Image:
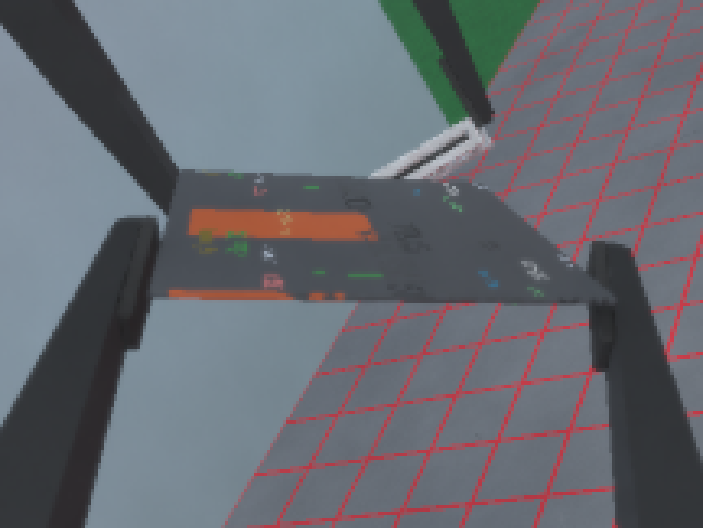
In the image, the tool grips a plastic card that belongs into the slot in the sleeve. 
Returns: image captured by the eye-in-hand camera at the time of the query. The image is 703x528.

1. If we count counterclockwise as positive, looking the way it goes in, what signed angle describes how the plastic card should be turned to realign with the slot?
34°
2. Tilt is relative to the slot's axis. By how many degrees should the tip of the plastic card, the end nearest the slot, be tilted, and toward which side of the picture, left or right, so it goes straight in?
12° to the right
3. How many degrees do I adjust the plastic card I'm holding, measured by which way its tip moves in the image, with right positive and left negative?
12°
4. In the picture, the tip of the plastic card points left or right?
left
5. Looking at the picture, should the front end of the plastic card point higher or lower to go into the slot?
lower
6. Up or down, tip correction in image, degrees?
Down 8°
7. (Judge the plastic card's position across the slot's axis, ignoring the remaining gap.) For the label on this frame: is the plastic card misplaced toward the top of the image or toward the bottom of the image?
Top
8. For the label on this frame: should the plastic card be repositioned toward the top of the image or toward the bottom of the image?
Bottom
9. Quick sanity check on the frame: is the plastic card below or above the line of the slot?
Above
